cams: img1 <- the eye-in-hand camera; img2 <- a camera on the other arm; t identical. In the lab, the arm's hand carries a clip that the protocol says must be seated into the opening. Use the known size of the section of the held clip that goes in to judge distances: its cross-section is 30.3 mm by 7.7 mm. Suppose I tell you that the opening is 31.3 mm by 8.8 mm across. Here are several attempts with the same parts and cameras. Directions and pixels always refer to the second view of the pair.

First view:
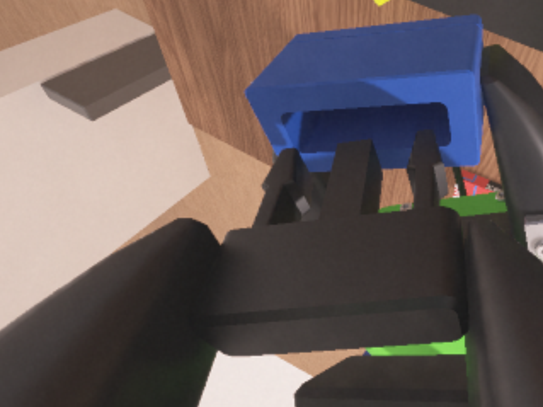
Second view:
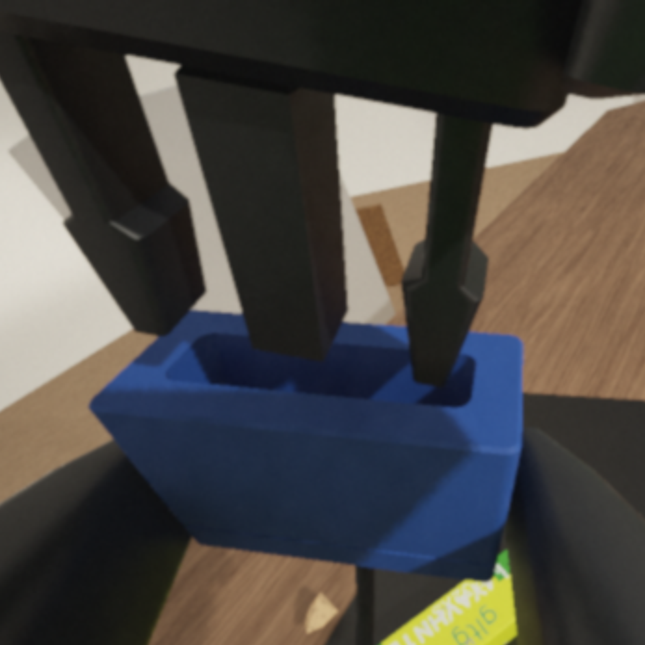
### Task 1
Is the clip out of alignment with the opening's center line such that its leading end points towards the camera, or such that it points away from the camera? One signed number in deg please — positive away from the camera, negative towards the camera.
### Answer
+6
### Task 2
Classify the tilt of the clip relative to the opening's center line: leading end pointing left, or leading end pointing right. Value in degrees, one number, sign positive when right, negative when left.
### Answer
-5
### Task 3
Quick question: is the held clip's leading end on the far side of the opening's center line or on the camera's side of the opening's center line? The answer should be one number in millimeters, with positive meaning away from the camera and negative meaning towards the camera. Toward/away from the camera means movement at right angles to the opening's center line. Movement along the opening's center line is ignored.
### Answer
-2.0
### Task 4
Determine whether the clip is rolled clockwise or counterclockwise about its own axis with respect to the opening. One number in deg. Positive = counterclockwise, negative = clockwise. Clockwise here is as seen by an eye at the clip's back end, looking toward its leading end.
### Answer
0
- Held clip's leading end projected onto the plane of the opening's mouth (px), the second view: (316, 379)

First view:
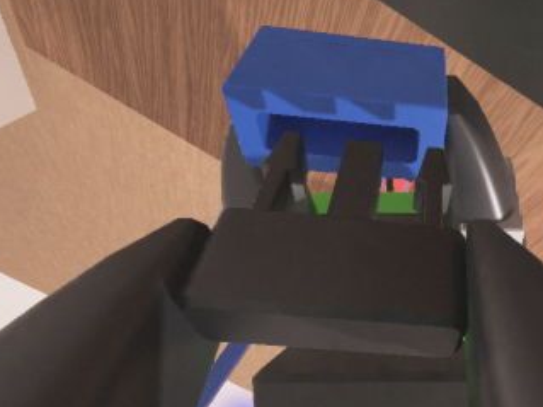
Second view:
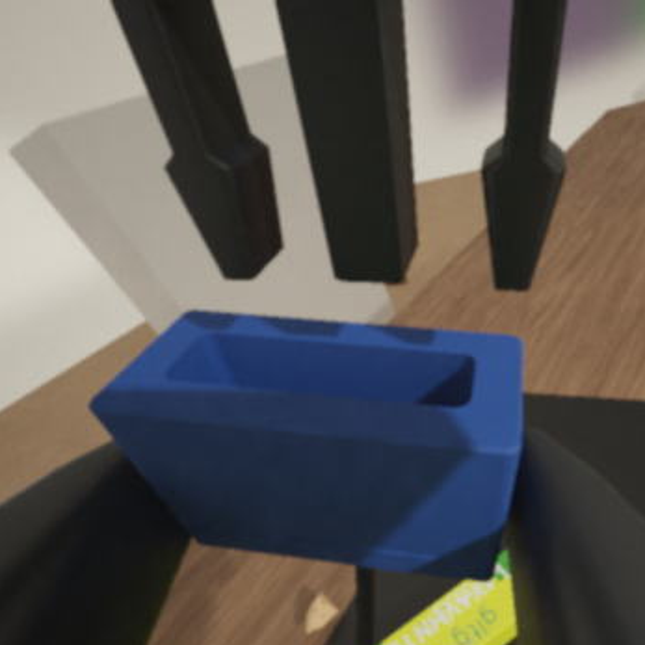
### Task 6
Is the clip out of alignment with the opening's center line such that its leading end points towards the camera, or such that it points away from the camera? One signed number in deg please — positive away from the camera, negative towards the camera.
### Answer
-1
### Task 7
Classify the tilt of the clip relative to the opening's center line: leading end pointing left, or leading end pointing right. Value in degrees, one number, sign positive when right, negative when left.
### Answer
+2
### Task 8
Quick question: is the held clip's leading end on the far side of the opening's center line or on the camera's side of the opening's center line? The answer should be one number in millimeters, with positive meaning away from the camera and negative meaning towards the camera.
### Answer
+1.2
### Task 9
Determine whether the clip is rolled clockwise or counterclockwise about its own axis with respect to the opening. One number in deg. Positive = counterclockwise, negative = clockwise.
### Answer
0
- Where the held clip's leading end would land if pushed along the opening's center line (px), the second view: (388, 351)

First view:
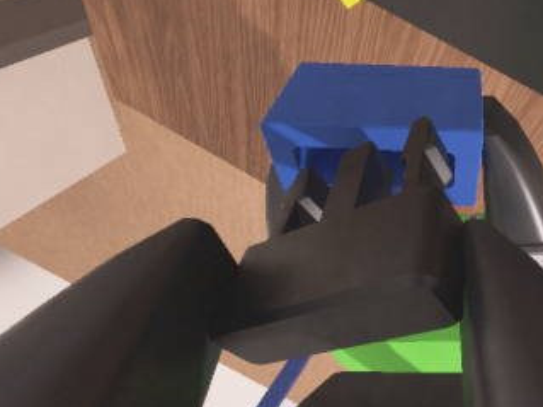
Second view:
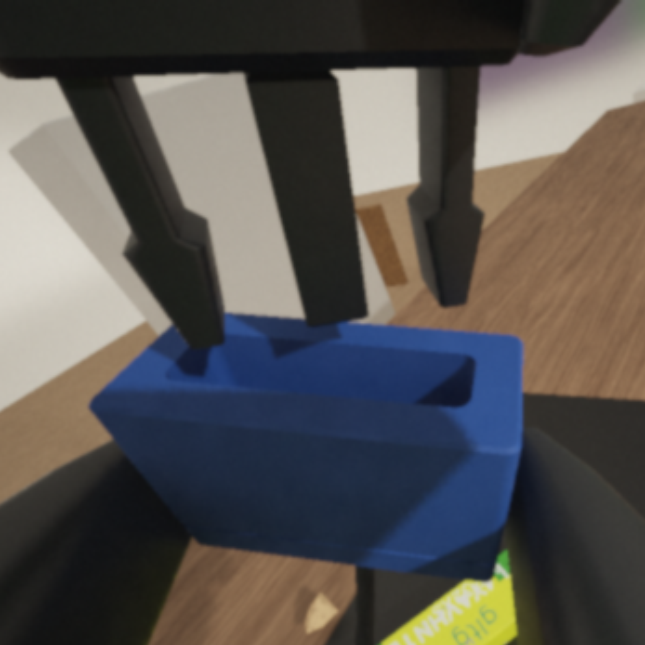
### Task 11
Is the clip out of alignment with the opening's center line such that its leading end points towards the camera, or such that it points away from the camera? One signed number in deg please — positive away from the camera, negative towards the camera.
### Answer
0
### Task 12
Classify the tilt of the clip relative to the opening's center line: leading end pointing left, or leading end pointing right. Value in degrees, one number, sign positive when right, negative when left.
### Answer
0
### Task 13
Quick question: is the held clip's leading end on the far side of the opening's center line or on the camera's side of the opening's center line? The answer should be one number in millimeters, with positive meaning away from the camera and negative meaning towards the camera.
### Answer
+4.2
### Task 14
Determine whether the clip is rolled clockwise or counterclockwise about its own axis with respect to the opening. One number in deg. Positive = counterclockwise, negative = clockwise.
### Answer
+27
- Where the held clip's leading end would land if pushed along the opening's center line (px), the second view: (340, 341)
